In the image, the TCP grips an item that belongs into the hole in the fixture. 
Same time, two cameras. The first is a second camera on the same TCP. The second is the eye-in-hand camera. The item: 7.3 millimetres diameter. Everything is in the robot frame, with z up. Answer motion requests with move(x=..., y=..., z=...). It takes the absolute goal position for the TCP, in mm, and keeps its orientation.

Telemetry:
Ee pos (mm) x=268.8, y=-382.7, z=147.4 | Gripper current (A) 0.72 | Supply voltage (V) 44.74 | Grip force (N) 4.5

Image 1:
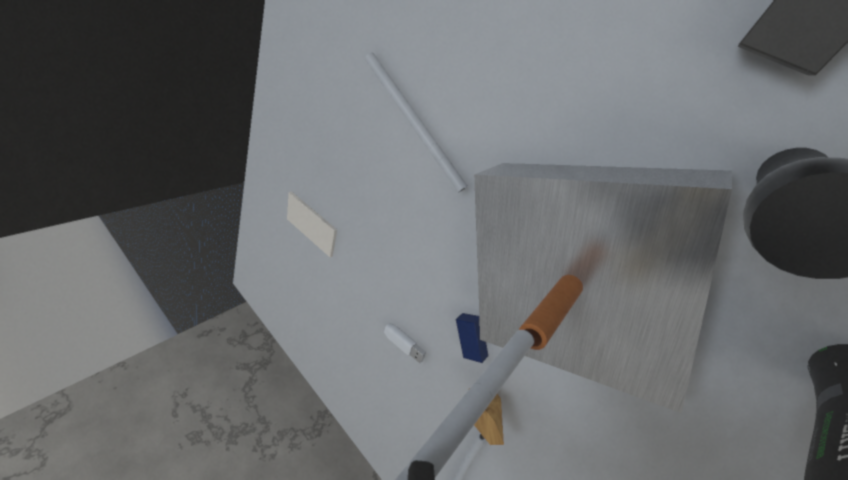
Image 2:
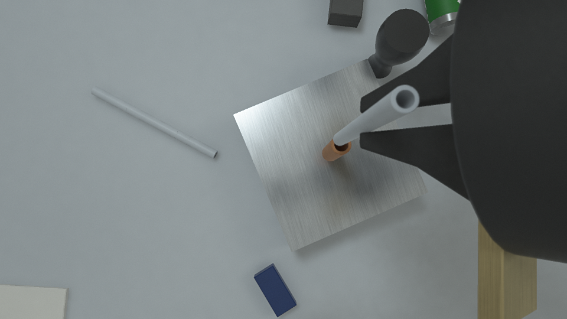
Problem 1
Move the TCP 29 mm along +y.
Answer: move(x=268.8, y=-353.7, z=147.4)
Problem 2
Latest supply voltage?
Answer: 44.74 V
